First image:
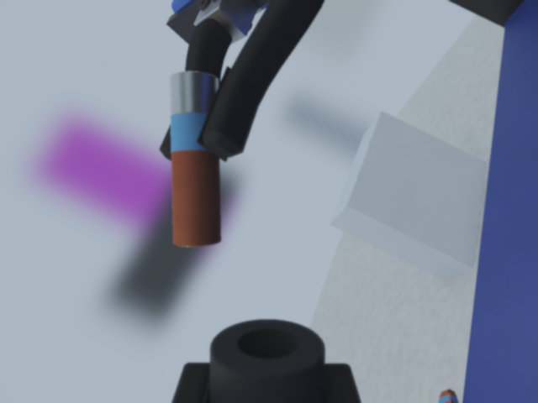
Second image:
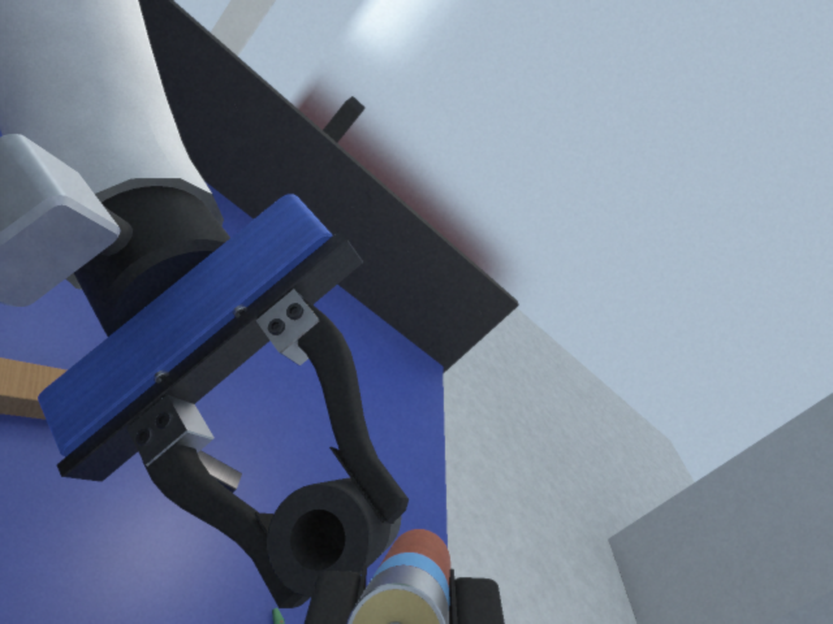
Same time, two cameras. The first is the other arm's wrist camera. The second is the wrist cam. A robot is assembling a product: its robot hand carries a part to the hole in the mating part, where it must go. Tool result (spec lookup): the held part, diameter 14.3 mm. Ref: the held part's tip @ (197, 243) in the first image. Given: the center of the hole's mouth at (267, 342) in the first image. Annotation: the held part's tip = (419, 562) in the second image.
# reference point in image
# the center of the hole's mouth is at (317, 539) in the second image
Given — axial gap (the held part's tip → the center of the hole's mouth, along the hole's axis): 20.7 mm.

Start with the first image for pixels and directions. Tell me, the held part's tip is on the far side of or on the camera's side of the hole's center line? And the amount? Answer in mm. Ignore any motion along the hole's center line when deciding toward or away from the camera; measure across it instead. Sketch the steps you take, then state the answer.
The first image: tip at (197, 243), hole at (267, 342)
The second image: tip at (419, 562), hole at (317, 539)
Let g be the gap along the axis, d the offset away from the first image's camera, and s the offset to the right in the first image
s ≈ -19.3 mm
In the first image it looks 27.8 mm out along the axis: 0.89 g + 0.45 d + 0.05 s = 27.8
In the second image it looks 14.5 mm across the axis (down is positive): 0.93 d + 0.36 s = 14.5
Solving: g = 20.7 mm, d = 23.1 mm
Answer: 23.1 mm to the far side

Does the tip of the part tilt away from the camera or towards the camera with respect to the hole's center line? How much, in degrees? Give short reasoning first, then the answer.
Tip at (197, 243)
50 mm back along its center line: (194, 78)
If it were straight, that would be at (197, 75)
The difference has a component of 2.5 px away from the camera
At about 0.94 px/mm, that's 2.5 / 0.94 = 2.7 mm
Its tail end leans asin(2.7 / 50) = 3° that way, so its tip points towards the camera
Answer: 3 degrees towards

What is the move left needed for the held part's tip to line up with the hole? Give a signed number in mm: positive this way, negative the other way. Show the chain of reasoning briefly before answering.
Tip at (197, 243), hole at (267, 342)
Gap along the axis ≈ 20.7 mm
Pushed straight in, it lands at (197, 308)
Its miss has a component of 69.5 px left
Scale that way ≈ 3.6 px/mm
Offset = 69.5 / 3.6 = 19.3 mm
Answer: -19.3
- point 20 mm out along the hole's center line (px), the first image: (268, 264)
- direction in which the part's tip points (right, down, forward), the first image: [0.02, 1.00, 0.02]
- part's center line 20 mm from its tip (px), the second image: (412, 585)
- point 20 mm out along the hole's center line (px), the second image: (292, 552)
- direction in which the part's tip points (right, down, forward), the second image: [0.05, 0.25, 0.97]
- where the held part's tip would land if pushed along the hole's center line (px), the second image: (428, 547)
